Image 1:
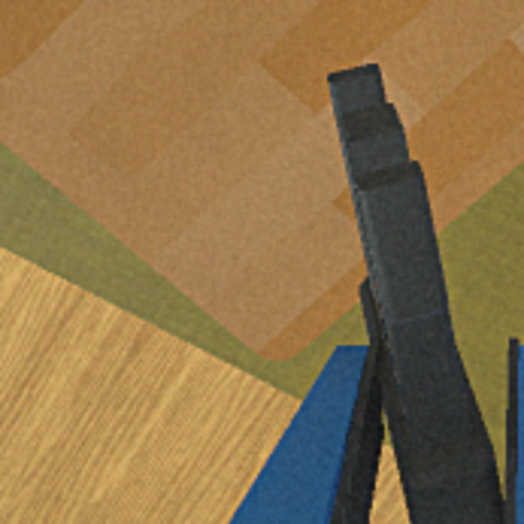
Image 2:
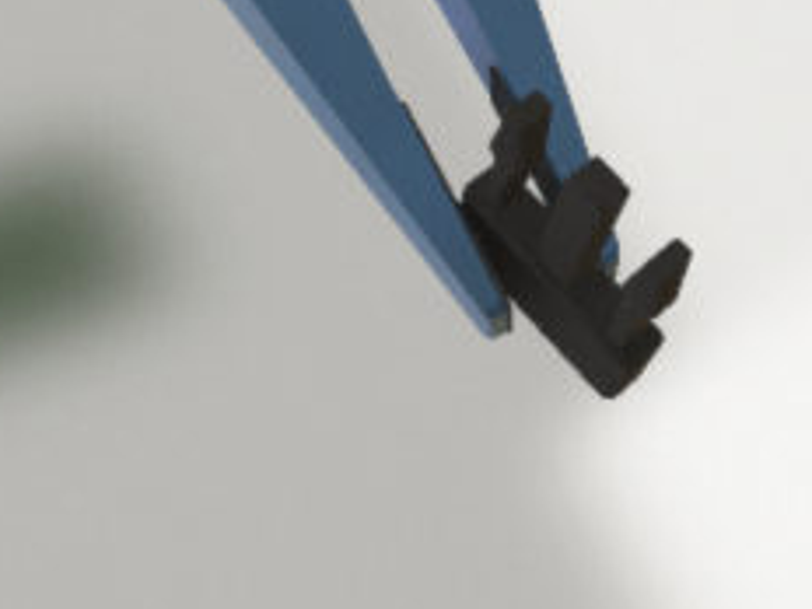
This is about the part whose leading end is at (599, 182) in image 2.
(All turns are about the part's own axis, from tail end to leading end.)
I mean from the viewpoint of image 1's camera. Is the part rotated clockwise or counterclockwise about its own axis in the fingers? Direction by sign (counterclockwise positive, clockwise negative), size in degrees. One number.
+15.3
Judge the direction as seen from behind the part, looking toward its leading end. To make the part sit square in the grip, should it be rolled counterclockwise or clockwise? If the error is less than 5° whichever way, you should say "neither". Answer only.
counterclockwise
